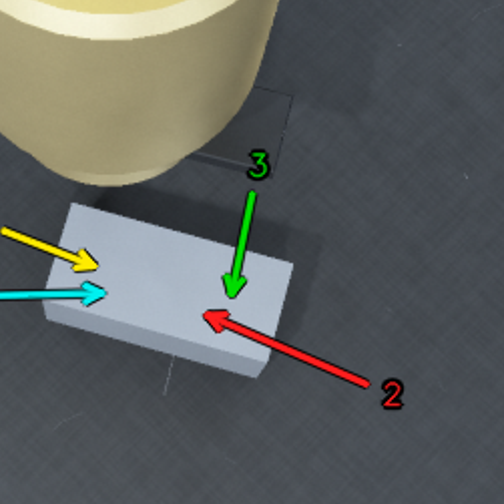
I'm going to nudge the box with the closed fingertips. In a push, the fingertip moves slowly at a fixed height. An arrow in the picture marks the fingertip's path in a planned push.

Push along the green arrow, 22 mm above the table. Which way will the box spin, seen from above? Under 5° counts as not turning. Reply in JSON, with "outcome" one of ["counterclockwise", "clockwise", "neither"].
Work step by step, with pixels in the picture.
The push goes from (252, 193) to (231, 293).
In the picture, it goes mostly down.
The center of mass is at (166, 292). Projected to the push's height, it's at (167, 285).
The push's line passes right of the center of mass.
Pushing down, right of the center of mass, turns it clockwise.
Answer: {"outcome": "clockwise"}
